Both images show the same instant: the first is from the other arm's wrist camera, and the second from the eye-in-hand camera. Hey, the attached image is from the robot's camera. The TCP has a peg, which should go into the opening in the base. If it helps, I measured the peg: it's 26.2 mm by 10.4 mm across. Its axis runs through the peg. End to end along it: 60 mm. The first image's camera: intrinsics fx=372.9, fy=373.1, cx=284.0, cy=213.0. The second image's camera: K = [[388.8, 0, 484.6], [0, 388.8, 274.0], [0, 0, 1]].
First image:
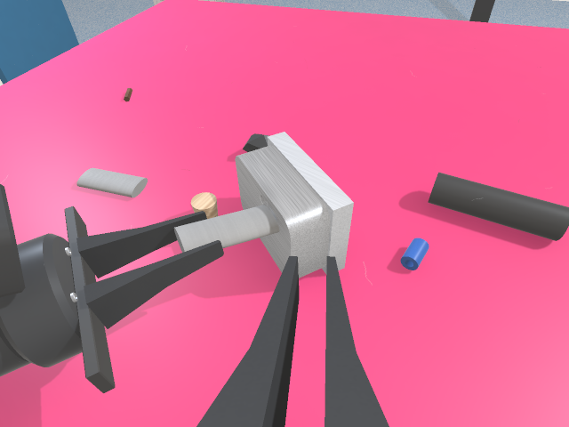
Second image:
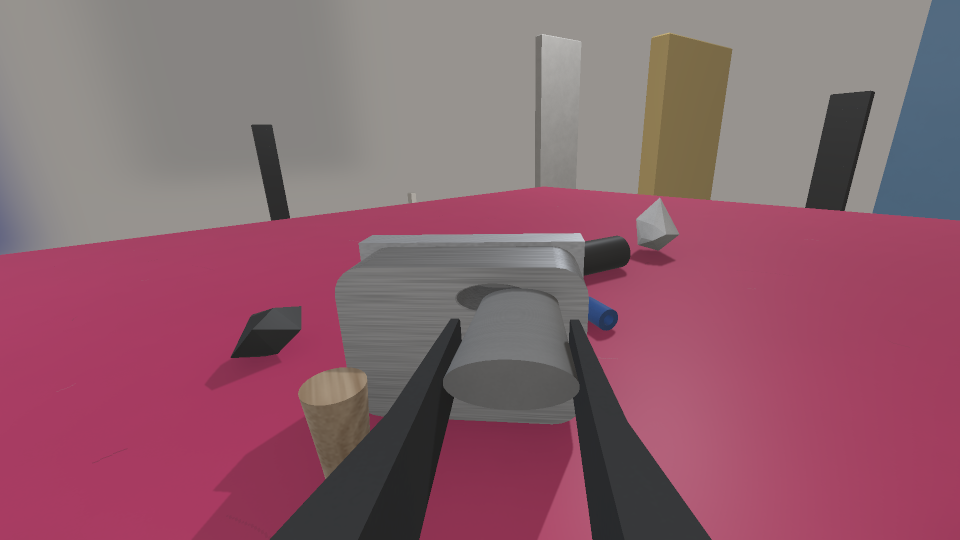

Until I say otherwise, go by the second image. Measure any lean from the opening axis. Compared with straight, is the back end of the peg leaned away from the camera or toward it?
Toward the camera
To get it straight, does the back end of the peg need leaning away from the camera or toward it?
Away from the camera
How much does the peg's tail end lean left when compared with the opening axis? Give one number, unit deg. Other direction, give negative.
1.3
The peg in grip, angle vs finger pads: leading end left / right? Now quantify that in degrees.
right, 0.1°
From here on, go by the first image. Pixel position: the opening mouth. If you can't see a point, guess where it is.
(268, 208)
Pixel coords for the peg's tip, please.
(270, 218)
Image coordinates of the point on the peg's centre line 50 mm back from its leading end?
(195, 238)
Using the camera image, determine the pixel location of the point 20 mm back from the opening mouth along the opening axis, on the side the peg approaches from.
(240, 218)
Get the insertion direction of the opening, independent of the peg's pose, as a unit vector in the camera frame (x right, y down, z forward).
[0.89, -0.34, 0.31]
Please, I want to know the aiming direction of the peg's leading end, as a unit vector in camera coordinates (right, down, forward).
[0.88, -0.24, 0.40]
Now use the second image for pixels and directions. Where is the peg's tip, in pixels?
(519, 303)
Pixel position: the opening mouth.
(493, 299)
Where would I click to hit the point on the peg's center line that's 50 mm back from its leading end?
(512, 364)
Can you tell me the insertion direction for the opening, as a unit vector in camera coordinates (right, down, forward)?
[0.11, -0.32, 0.94]
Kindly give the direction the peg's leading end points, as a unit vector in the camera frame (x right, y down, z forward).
[0.12, -0.19, 0.97]
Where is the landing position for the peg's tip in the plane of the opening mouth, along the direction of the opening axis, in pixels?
(519, 300)
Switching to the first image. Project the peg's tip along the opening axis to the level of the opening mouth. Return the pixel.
(273, 216)
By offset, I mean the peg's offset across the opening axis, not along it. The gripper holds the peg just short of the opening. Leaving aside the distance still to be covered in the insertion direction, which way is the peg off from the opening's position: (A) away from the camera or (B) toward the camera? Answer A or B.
B
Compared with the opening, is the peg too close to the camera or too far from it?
Too close
